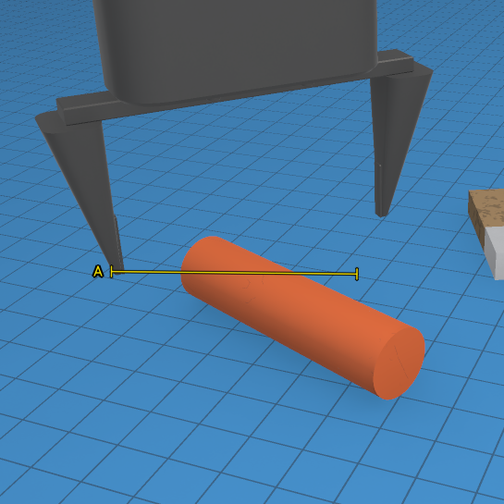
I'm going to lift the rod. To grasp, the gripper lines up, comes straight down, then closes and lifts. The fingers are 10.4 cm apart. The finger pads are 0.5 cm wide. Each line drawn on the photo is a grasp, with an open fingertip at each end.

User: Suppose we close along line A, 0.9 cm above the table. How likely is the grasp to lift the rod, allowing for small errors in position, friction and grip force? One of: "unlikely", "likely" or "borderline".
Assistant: unlikely
